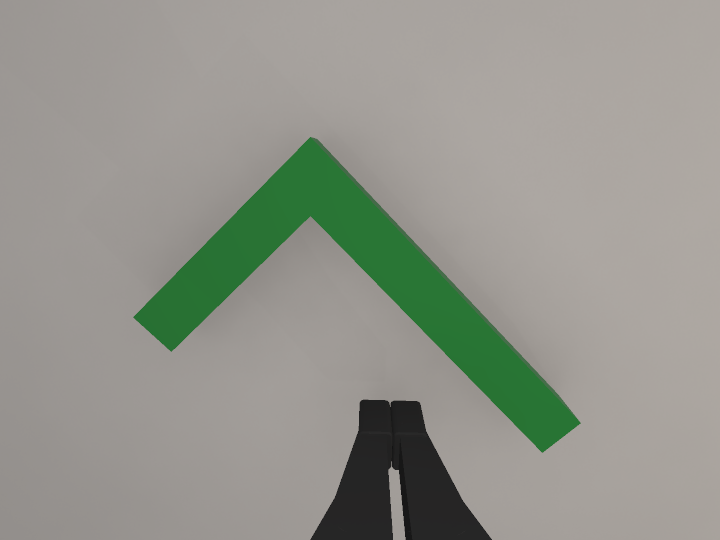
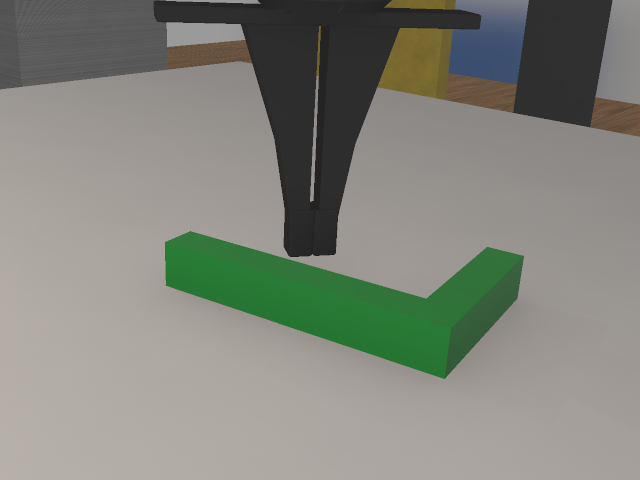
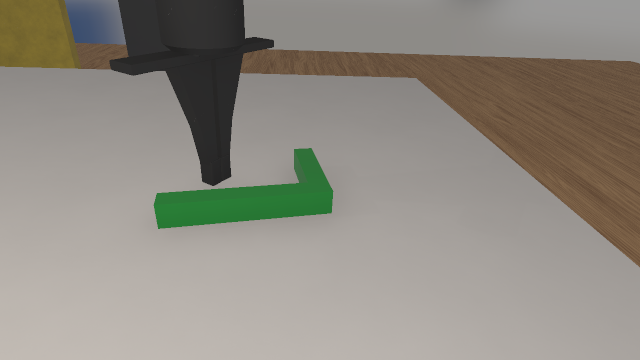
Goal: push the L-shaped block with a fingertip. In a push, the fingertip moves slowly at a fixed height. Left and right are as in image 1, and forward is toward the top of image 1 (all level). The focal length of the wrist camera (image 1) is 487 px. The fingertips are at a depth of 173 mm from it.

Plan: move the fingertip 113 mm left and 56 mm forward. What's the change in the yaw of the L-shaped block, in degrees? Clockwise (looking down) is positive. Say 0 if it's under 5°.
19

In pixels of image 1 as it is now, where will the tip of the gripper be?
(51, 261)

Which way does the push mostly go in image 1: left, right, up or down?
left

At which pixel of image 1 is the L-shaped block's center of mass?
(363, 285)

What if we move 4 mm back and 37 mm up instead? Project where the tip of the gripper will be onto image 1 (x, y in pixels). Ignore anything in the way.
(395, 499)

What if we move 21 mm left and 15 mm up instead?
(326, 440)

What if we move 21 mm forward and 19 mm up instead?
(393, 386)

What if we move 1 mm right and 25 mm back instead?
(392, 478)

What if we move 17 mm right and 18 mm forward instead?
(439, 371)

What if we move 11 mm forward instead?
(389, 387)

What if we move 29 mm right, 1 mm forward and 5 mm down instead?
(469, 406)
